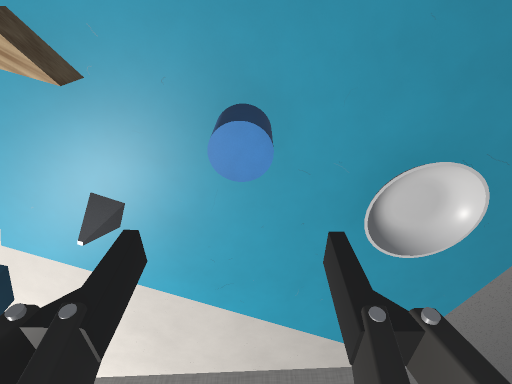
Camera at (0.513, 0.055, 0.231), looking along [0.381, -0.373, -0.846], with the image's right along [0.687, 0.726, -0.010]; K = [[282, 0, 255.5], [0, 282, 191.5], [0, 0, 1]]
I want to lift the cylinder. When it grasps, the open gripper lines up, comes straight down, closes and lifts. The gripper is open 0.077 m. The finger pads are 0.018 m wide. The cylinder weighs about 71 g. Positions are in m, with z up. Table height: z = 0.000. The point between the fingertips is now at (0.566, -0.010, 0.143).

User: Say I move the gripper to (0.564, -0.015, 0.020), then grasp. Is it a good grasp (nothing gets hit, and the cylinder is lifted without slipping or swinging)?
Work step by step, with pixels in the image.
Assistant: Open fingertips: (191, 140) and (288, 140)
Their height above the table: 0.020 m
Way in: clear.
The fingers overlap it by 0.024 m from their tips.
Width at the pads: 0.047 m
Once gripped, the pads press on it head-on.
Weight: about 71 g
Center of mass: (242, 141), 0.000 m horizontally from the middle of where it's gripped
The pads can hold that.
Answer: Yes.

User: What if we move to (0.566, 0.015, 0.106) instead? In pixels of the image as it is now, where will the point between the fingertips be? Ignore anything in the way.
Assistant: (275, 170)

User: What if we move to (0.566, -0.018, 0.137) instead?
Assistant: (222, 247)

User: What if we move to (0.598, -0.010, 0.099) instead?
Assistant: (278, 225)

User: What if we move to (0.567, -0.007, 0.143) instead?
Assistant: (240, 244)

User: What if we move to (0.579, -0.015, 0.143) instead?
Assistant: (246, 268)

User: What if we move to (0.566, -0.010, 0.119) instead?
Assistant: (237, 213)

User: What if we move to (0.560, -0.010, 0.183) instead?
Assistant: (209, 331)
